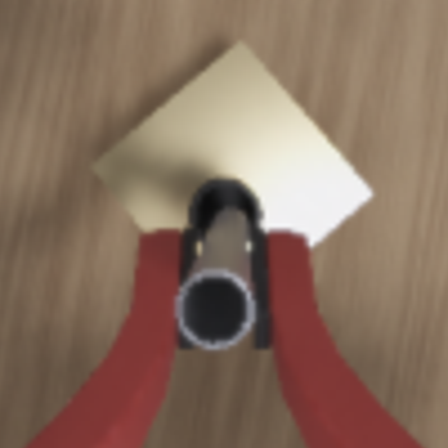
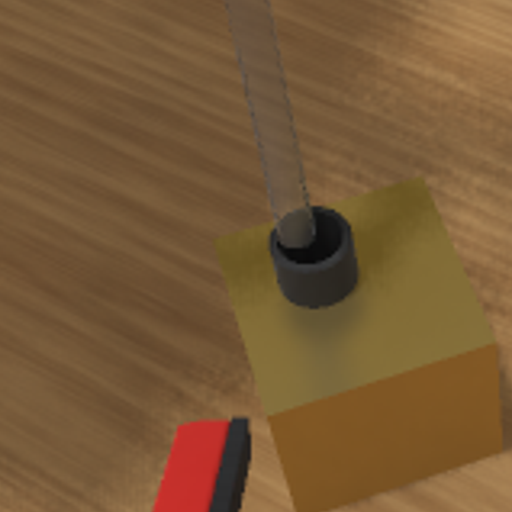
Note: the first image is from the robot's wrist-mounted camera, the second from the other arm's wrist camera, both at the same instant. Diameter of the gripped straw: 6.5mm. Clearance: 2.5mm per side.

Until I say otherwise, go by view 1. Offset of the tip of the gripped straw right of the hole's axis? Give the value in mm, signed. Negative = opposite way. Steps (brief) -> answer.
Tip at (231, 225), hole at (225, 215)
Gap along the axis ≈ 1.5 mm
Pushed straight in, it lands at (230, 225)
Its miss has a component of 5.1 px right
Scale that way ≈ 5.24 px/mm
Offset = 5.1 / 5.24 = 1.0 mm
=> 1.0

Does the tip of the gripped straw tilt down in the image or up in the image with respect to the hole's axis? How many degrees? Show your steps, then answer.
Tip at (231, 225)
50 mm back along its center line: (227, 244)
If it were straight, that would be at (233, 244)
The difference has a component of 0.1 px down in the image
At about 6.87 px/mm, that's 0.1 / 6.87 = 0.0 mm
Its back end leans asin(0.0 / 50) = 0° that way
=> 0 degrees

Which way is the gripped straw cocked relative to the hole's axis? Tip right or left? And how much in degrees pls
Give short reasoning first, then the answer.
Tip at (231, 225)
50 mm back along its center line: (227, 244)
If it were straight, that would be at (233, 244)
The difference has a component of 5.7 px left
At about 6.79 px/mm, that's 5.7 / 6.79 = 0.8 mm
Its back end leans asin(0.8 / 50) = 1° that way, so its tip points right
=> Right, 1 degree

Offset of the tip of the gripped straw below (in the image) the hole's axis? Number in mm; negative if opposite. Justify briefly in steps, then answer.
Tip at (231, 225), hole at (225, 215)
Gap along the axis ≈ 1.5 mm
Pushed straight in, it lands at (230, 225)
Its miss has a component of 9.6 px down in the image
Scale that way ≈ 5.29 px/mm
Offset = 9.6 / 5.29 = 1.8 mm
=> 1.8

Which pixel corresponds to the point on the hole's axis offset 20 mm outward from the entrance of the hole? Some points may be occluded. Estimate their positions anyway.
(226, 220)

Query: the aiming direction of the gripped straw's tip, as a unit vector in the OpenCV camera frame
[0.02, 0.10, 1.00]

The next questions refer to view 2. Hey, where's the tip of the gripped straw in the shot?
(296, 233)

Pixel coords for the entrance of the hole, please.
(310, 237)

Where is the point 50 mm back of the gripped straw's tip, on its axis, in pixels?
(250, 17)

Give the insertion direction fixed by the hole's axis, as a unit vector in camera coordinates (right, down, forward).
[0.07, 0.63, 0.77]

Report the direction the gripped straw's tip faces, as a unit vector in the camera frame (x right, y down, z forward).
[0.07, 0.64, 0.76]

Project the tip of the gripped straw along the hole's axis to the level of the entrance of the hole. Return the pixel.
(298, 239)
